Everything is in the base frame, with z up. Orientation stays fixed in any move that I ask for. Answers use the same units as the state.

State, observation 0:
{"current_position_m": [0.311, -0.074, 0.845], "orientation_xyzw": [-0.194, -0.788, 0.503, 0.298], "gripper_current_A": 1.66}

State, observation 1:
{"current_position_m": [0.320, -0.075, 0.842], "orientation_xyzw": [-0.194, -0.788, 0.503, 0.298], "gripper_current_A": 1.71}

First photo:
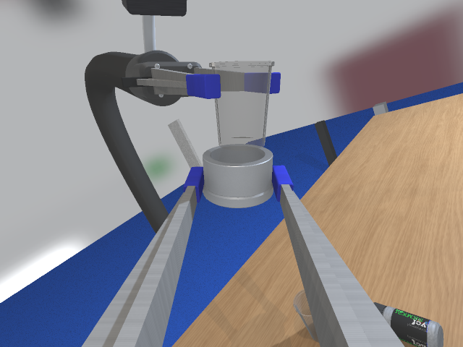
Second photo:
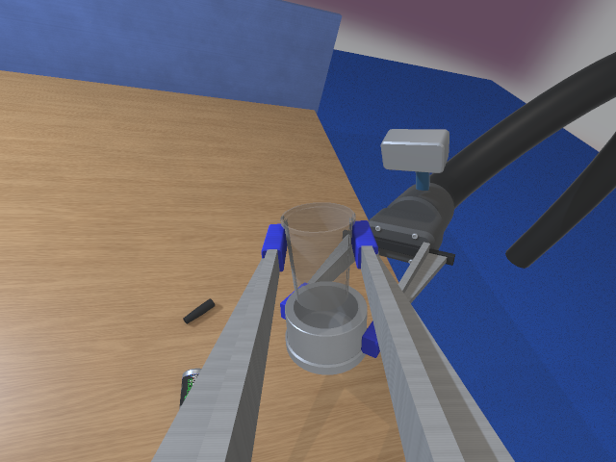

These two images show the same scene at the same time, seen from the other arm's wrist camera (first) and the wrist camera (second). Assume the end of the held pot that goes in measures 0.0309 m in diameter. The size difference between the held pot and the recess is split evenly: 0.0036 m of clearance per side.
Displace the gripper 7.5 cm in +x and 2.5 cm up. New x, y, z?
[0.395, -0.075, 0.867]
